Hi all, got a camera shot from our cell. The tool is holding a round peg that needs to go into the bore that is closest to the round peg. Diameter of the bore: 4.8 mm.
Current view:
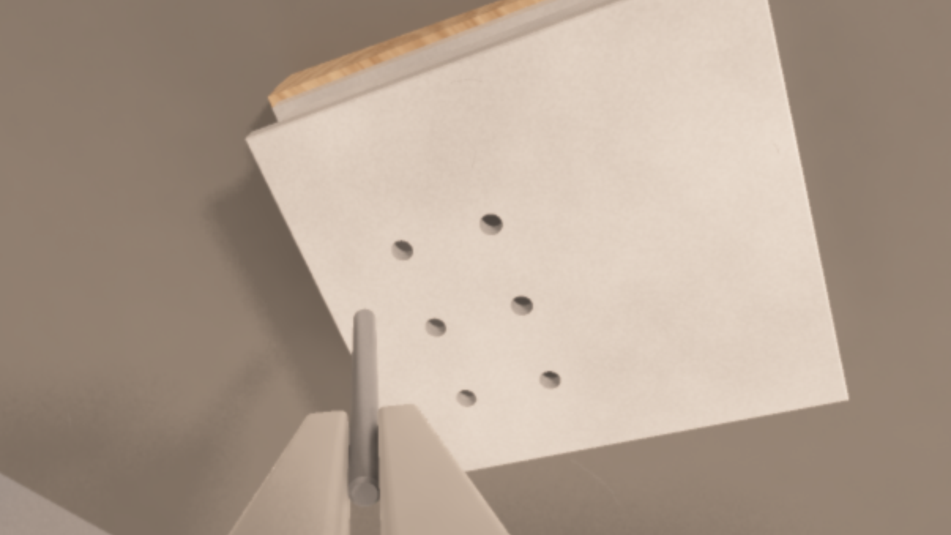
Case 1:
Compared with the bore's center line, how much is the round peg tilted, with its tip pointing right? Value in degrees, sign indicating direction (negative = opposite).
-7
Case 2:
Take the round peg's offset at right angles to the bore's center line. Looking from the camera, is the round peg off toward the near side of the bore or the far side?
Far side
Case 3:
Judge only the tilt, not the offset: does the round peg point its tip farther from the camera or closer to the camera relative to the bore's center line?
Farther
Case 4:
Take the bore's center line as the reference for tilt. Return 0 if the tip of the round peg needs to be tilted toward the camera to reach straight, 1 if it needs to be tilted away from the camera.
0
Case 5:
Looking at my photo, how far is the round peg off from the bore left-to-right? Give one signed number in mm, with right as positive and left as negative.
-2 mm
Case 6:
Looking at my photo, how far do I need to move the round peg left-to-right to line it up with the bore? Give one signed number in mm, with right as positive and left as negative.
+2 mm
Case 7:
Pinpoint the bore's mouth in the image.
[402, 250]
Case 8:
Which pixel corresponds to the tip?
[364, 318]
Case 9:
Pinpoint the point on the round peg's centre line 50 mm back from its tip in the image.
[364, 434]
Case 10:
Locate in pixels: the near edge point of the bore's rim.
[405, 241]
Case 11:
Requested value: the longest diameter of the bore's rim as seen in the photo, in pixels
23 px
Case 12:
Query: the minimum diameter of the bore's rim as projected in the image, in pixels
20 px
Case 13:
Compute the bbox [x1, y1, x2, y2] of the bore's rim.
[390, 240, 413, 260]
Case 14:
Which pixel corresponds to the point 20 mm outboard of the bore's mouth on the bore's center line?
[383, 297]
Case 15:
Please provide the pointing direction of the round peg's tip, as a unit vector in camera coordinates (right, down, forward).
[0.00, -0.37, 0.93]
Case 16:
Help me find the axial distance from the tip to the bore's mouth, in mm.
23 mm
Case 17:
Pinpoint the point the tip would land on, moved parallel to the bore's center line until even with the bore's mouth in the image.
[387, 262]
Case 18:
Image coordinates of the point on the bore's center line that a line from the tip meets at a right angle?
[380, 306]
